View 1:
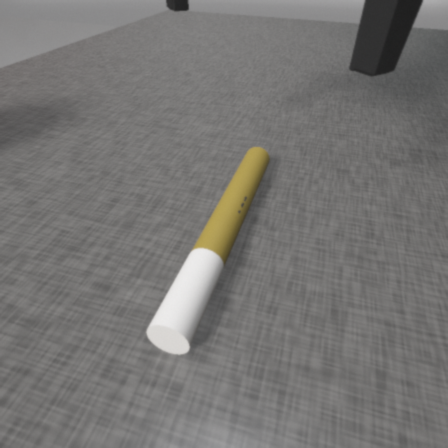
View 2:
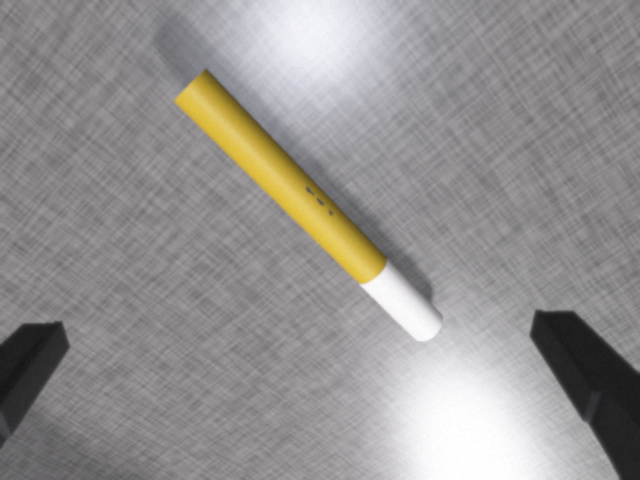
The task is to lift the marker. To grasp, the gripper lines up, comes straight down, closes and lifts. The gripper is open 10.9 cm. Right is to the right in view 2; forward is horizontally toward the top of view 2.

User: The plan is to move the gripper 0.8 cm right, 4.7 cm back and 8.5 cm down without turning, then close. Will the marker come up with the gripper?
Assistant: Yes

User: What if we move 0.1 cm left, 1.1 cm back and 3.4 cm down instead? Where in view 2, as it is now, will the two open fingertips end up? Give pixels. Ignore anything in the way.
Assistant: (120, 290) and (476, 282)

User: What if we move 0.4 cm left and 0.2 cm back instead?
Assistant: (51, 340) and (512, 329)

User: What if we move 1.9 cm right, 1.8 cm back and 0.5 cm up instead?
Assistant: (155, 406) and (602, 394)
